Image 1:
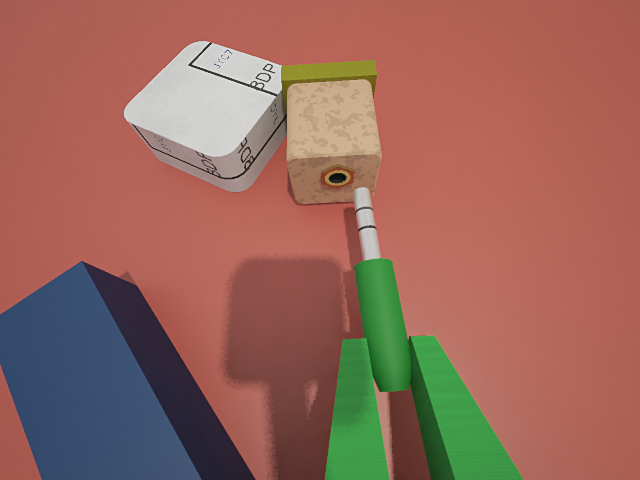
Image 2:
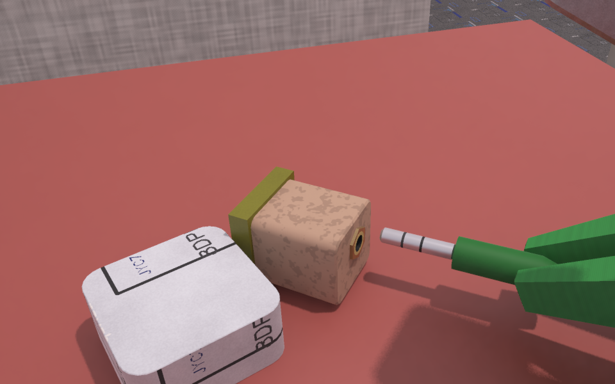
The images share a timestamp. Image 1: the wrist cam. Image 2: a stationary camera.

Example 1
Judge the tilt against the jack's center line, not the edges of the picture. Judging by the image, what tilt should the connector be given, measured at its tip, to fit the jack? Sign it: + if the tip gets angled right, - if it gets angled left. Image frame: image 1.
3°
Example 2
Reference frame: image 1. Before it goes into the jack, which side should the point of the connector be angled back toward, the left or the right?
It should be angled back toward the right.
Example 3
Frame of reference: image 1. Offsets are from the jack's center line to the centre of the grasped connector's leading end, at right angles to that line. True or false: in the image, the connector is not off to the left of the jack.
True
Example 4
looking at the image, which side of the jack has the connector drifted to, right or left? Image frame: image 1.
right
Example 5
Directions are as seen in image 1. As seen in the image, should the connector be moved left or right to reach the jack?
Left
